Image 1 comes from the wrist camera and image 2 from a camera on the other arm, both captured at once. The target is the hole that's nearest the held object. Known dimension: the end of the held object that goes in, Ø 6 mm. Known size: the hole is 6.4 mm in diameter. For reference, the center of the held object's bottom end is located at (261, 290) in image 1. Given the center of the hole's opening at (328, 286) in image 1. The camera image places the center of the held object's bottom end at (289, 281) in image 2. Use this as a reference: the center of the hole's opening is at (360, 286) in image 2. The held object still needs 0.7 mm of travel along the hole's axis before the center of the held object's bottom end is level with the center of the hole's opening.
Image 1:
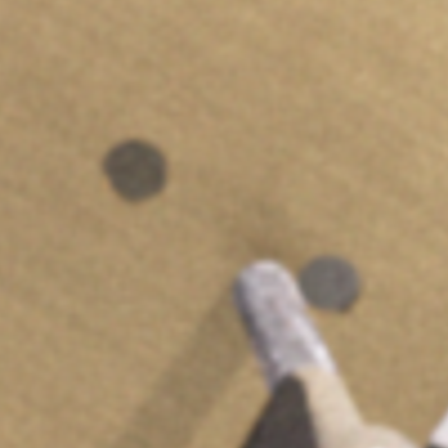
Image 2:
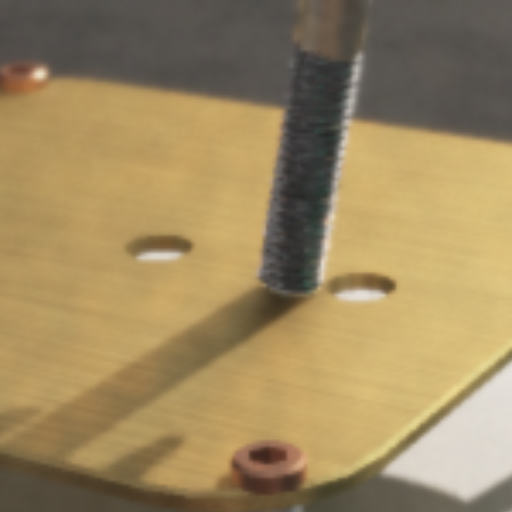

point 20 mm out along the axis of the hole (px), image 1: (341, 364)
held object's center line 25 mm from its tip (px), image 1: (318, 416)
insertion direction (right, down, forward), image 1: [0.01, -0.31, 0.95]
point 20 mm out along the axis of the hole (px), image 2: (359, 59)
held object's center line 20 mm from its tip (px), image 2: (325, 64)
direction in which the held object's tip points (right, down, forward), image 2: [-0.14, 0.75, 0.65]
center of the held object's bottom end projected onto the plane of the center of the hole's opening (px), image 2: (289, 289)
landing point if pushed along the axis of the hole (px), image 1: (261, 287)
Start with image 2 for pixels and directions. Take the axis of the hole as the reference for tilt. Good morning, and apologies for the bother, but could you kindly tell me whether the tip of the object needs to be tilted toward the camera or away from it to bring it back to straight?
Toward
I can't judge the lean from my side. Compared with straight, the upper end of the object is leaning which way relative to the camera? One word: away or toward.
toward
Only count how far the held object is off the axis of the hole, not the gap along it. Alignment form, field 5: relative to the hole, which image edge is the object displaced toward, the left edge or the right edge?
Left edge
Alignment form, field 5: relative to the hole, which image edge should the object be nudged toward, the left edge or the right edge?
Right edge
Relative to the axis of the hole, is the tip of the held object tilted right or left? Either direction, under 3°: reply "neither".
left
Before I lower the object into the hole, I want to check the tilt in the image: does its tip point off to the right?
No
